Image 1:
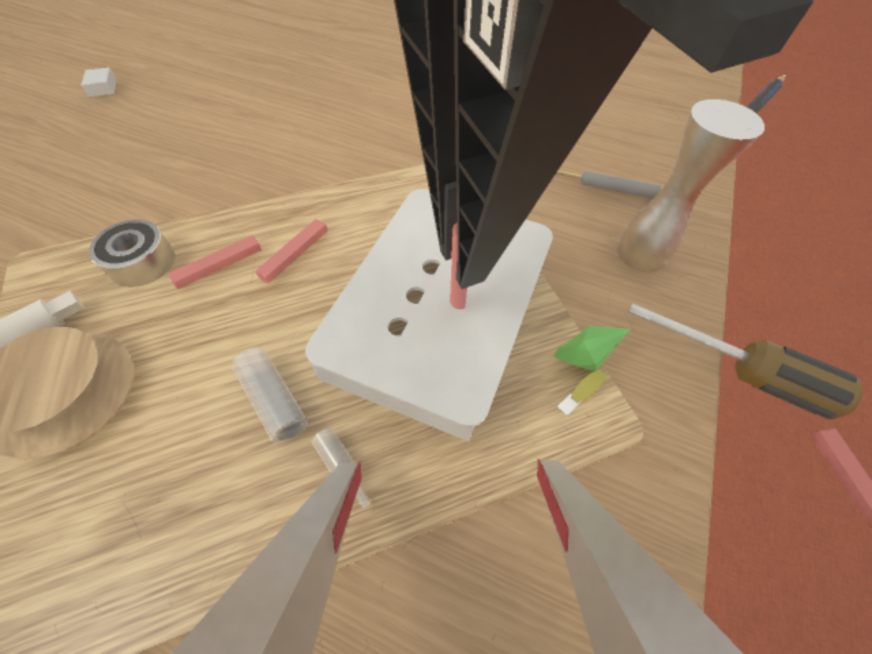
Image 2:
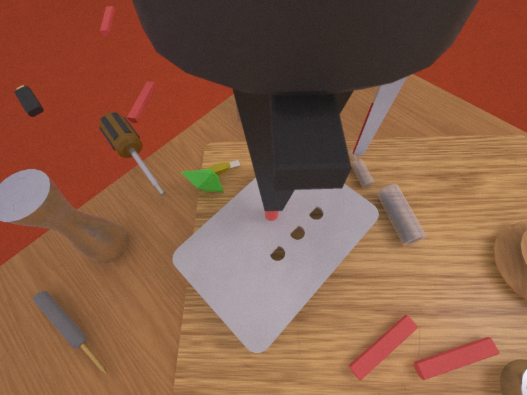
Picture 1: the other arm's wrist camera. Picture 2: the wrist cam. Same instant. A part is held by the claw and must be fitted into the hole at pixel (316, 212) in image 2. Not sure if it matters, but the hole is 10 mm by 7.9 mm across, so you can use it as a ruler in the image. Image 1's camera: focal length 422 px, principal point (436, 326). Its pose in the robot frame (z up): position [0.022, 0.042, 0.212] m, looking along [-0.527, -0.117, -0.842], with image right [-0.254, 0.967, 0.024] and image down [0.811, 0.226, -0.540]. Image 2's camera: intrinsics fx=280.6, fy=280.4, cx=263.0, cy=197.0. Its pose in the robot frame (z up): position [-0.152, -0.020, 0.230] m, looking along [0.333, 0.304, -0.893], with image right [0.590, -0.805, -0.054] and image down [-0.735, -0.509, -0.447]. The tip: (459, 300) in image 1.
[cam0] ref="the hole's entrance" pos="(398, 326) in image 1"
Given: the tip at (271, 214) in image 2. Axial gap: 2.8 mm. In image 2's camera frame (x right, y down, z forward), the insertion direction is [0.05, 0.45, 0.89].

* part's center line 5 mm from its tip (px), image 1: (460, 294)
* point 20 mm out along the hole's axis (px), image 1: (396, 300)
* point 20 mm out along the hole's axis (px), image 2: (319, 200)
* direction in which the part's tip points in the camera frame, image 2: [0.01, 0.49, 0.87]
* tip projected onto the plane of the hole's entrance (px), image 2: (271, 216)
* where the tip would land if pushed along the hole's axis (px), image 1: (459, 304)

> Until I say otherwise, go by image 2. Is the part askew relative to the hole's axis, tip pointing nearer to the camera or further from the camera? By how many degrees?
Hard to tell from this view: somewhere between 27.0° nearer and 1.0° further. A closer look or another angle would help.

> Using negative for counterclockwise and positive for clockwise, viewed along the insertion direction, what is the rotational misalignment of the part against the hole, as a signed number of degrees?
-15.7°

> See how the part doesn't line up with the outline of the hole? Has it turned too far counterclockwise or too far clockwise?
counterclockwise

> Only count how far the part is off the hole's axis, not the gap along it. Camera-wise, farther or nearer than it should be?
Nearer

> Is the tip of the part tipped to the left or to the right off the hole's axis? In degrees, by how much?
Unclear from this view: probably between 18.0° left and 10.0° right. I'd look again from closer, or from another side.
